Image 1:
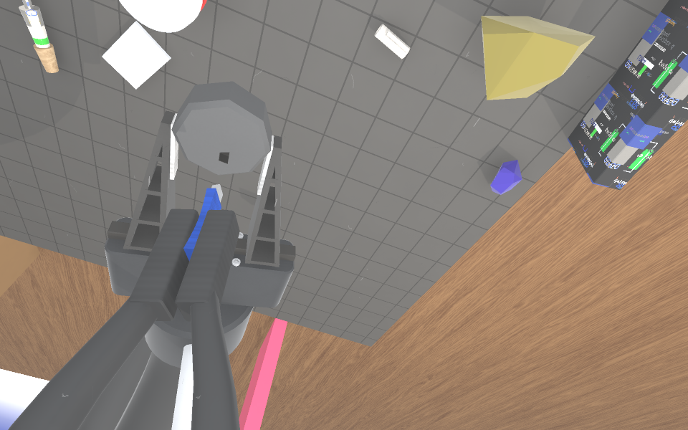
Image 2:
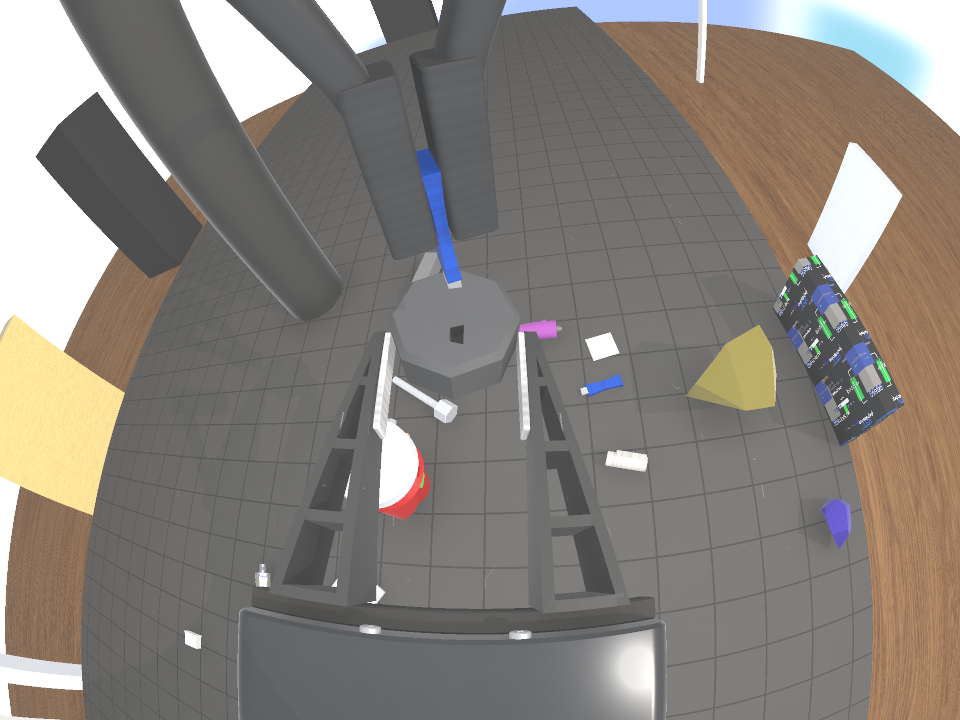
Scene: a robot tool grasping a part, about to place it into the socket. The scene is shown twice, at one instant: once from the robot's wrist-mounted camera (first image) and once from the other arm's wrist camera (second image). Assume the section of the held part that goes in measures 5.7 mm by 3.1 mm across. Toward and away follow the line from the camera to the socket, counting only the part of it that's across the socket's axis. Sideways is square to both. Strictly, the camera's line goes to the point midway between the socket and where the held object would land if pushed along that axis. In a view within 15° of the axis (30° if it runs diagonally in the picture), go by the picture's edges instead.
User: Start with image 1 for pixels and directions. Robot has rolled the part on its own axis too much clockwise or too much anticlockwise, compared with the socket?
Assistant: anticlockwise

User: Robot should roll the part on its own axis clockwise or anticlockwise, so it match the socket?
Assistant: clockwise

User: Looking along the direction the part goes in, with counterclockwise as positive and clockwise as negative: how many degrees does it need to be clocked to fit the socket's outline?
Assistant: -18°

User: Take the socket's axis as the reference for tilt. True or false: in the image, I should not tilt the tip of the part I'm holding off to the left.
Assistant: False

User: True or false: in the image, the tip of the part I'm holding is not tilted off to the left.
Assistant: True

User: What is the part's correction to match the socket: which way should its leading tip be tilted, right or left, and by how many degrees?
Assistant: Left, 6 degrees

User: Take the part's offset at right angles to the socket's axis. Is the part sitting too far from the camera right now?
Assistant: No
